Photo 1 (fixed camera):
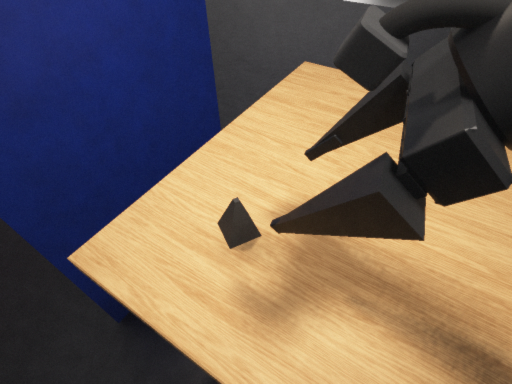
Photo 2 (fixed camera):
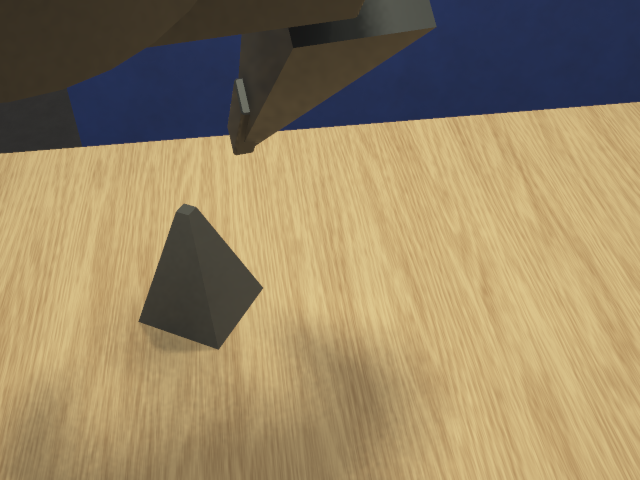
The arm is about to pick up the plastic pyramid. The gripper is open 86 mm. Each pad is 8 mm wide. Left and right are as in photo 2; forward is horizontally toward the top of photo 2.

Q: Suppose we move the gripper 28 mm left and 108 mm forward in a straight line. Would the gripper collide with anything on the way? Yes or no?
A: No
